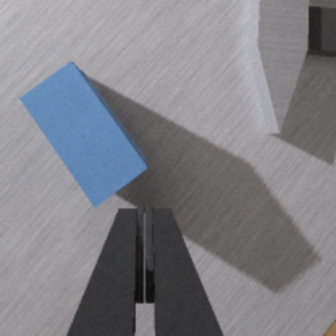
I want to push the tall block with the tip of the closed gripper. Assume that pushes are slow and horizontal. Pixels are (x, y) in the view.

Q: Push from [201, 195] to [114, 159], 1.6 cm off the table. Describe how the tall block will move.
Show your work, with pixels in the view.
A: In the view, it goes mostly left.
The center of mass is at [90, 132]. Projected to the push's height, it's at [94, 131].
The push's line passes below the center of mass.
Pushing left, below the center of mass, turns it clockwise.
Answer: It slides, and turns clockwise by about 10° (seen from above).
